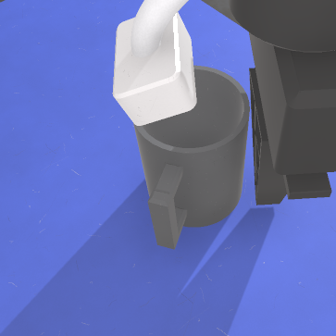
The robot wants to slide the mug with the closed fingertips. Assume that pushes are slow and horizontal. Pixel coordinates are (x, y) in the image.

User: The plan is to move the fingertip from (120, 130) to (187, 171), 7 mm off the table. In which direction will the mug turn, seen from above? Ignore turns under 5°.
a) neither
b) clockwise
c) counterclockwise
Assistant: b
